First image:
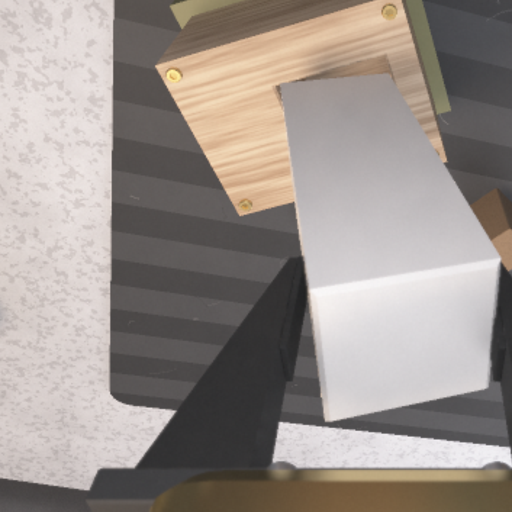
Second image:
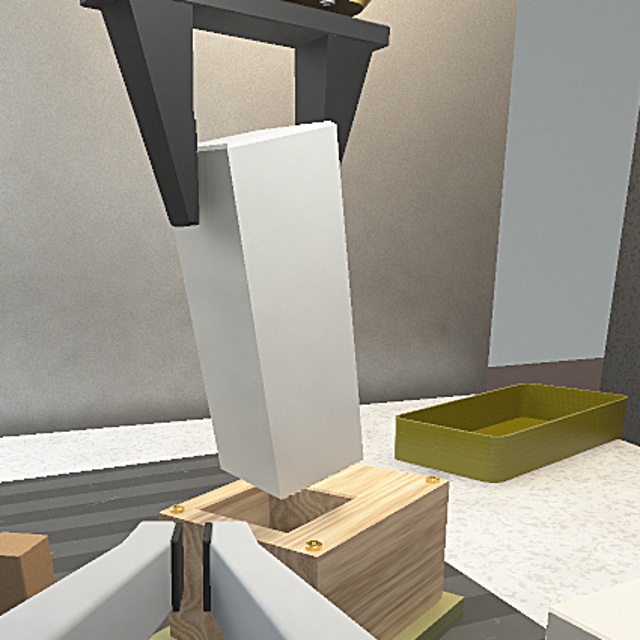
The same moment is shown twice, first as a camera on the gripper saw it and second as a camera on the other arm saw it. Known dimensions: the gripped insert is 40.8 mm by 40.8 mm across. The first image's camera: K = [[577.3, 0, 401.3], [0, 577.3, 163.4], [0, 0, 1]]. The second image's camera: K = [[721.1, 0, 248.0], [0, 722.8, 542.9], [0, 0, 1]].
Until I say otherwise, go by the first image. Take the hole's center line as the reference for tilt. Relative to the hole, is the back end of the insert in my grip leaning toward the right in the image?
Yes
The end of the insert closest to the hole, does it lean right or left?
It leans left.
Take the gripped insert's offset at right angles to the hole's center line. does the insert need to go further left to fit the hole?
no
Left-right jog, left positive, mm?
-4 mm
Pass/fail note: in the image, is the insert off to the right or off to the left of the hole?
Off to the left
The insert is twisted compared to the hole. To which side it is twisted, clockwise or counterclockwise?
Clockwise
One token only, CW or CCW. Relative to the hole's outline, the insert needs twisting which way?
CCW
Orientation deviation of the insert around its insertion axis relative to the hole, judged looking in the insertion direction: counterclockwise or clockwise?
clockwise
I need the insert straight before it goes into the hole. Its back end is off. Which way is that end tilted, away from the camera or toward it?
Toward the camera.
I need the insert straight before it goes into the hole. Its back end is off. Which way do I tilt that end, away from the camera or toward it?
Away from the camera.
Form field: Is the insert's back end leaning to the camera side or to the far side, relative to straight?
The back end leans 5° to the camera side.
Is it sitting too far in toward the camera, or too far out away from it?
Too far in toward the camera
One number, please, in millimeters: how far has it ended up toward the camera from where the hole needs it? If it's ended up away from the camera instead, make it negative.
+6 mm
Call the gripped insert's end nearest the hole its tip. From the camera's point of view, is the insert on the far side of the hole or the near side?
The near side
